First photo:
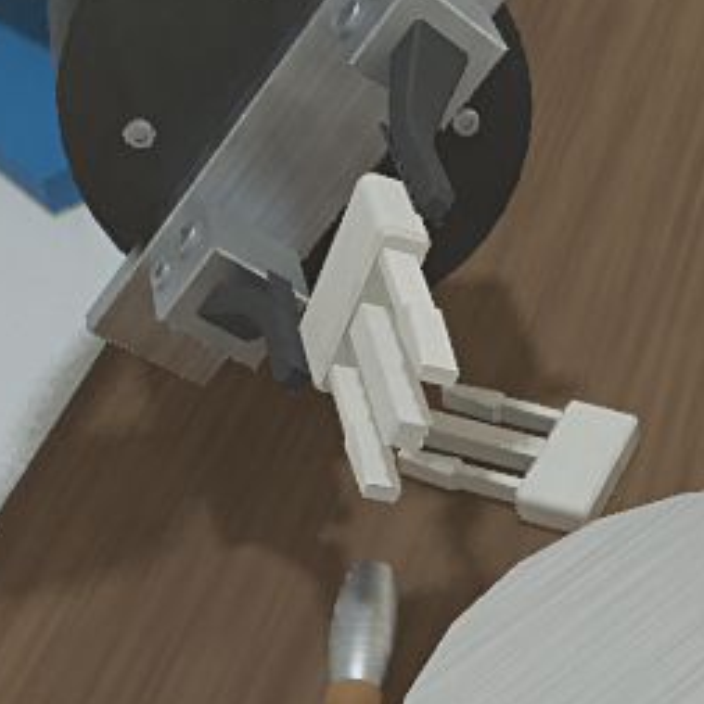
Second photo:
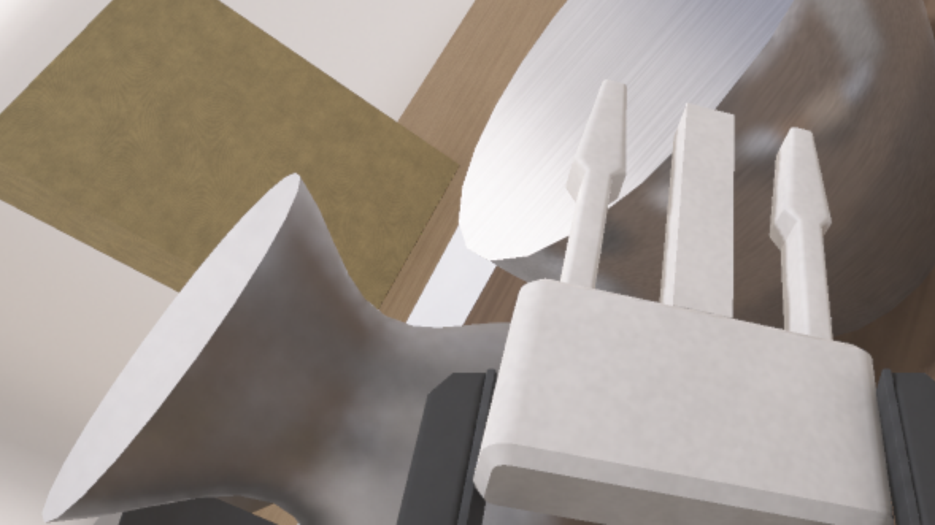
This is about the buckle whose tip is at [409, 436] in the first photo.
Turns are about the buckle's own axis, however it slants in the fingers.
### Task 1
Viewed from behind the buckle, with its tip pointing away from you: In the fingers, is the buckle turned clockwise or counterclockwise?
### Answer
Clockwise
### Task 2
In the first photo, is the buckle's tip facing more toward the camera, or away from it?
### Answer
Toward
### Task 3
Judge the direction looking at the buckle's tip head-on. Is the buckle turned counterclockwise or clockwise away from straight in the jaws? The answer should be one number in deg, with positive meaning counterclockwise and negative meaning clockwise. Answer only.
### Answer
16.5
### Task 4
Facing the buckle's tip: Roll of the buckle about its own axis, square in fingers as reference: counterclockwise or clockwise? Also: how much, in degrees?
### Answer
Counterclockwise, 16.5°
